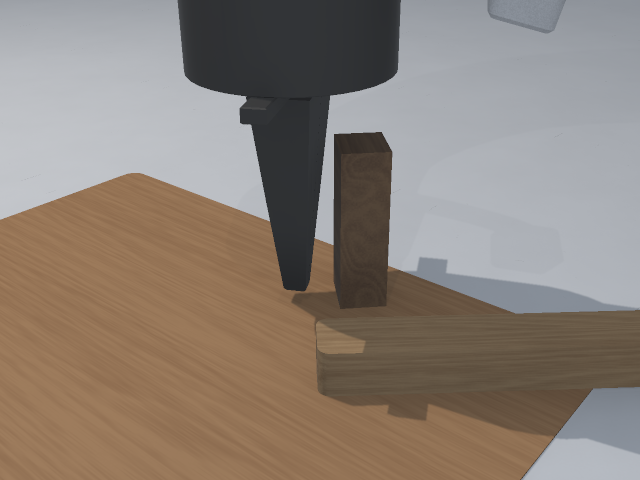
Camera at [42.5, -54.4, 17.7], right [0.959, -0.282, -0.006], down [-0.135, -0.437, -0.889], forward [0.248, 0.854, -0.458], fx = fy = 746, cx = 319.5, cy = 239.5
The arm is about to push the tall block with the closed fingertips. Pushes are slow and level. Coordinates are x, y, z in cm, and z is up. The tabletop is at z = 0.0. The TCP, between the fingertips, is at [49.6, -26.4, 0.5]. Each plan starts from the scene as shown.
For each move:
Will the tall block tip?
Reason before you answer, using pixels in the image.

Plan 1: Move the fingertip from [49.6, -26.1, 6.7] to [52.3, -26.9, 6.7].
Center of mass: [360, 221]
Path: [292, 155] to [360, 154]
The push is 6.7 cm up, and the edge of the base is 1.0 cm past the center of mass.
Tipping takes table friction over about 0.1, and most tables have more.
Answer: Yes.

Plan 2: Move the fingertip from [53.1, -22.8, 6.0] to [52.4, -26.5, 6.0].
Center of mass: [360, 221]
Path: [347, 136] to [360, 166]
The push is 6.0 cm up, and the edge of the base is 1.2 cm past the center of mass.
Tipping takes table friction over about 0.2, and most tables have more.
Answer: Yes.
